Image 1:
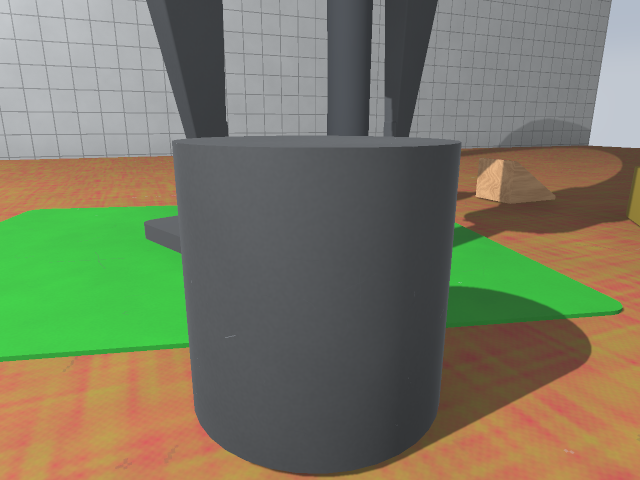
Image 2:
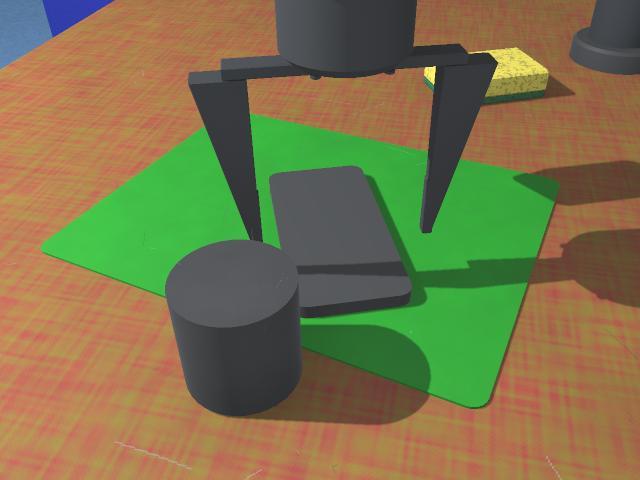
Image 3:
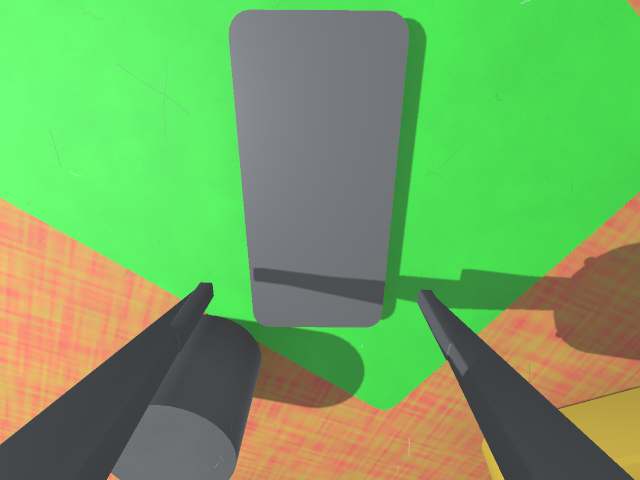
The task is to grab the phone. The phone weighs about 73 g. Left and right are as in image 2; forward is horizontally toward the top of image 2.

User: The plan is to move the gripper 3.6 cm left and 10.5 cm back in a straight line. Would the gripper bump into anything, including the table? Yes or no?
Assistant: Yes
